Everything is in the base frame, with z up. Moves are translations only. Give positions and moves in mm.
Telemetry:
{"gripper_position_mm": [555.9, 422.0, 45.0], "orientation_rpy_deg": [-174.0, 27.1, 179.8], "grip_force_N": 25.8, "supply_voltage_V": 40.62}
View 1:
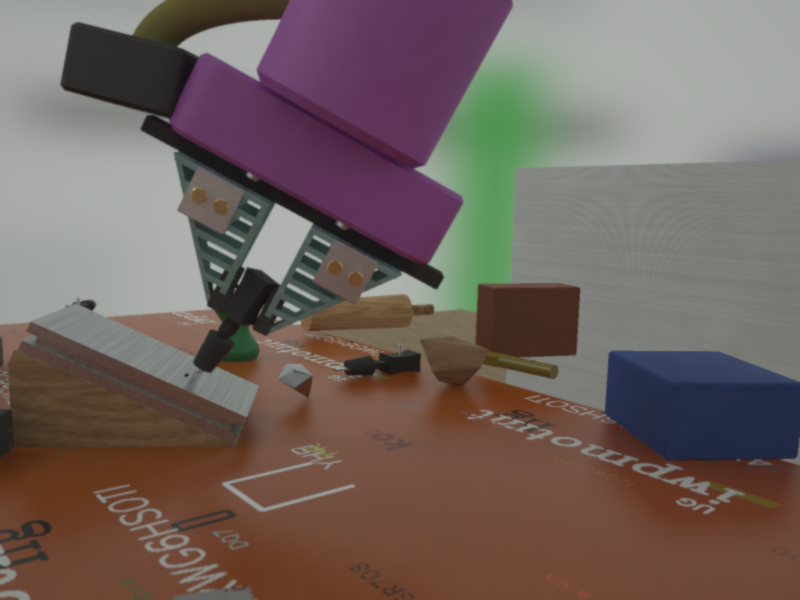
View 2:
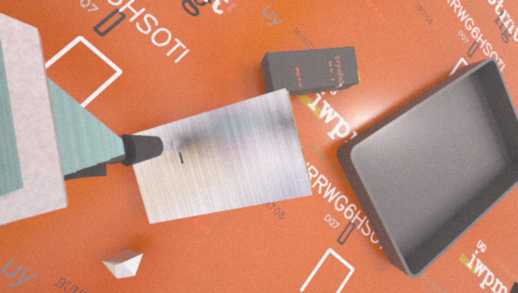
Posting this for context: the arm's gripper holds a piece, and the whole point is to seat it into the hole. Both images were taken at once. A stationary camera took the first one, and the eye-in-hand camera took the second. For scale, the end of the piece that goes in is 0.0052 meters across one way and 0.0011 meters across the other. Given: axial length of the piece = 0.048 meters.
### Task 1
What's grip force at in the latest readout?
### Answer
25.8 N
